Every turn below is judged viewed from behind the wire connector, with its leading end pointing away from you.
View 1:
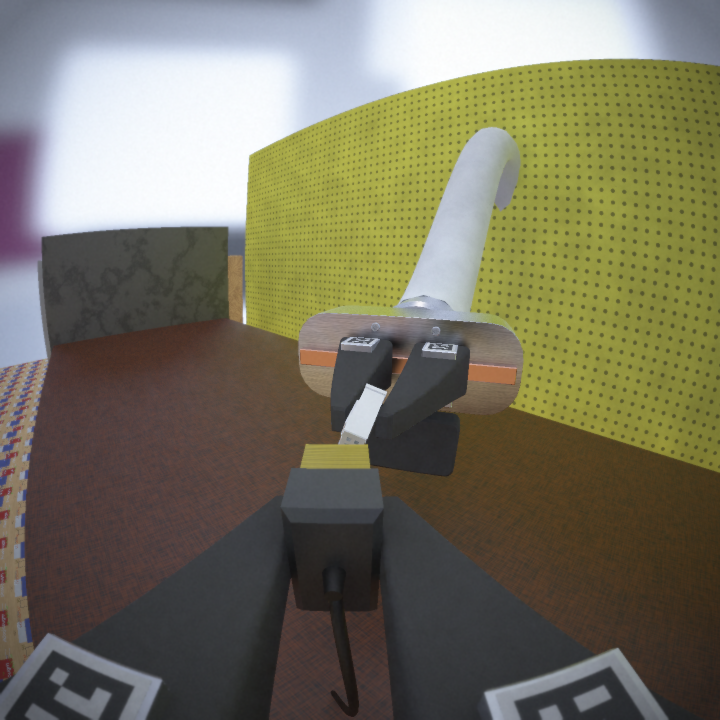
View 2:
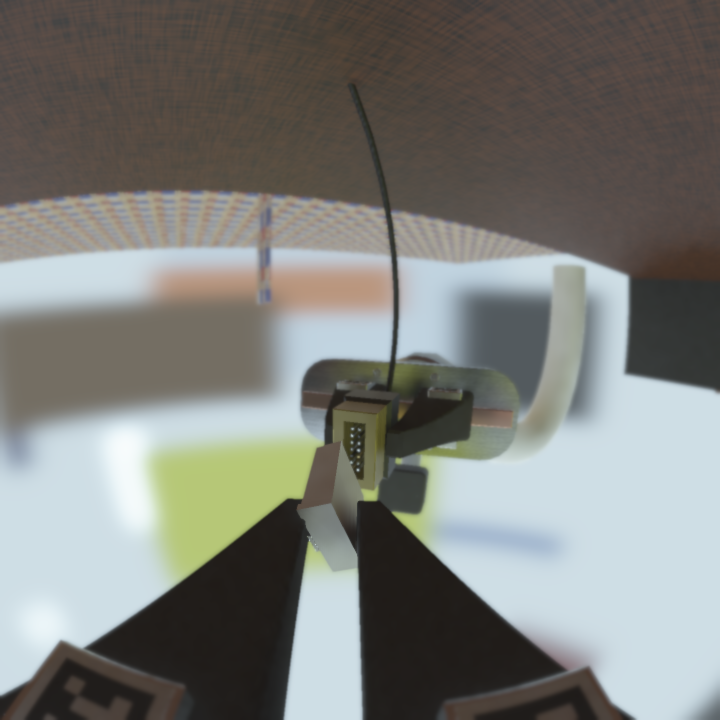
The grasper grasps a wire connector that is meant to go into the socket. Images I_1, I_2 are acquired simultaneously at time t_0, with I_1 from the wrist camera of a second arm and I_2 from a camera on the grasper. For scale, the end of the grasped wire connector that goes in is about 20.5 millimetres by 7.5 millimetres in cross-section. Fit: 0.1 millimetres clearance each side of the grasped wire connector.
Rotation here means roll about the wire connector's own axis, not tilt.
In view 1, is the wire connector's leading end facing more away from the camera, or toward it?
toward
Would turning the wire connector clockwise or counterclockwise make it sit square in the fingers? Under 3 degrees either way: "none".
clockwise
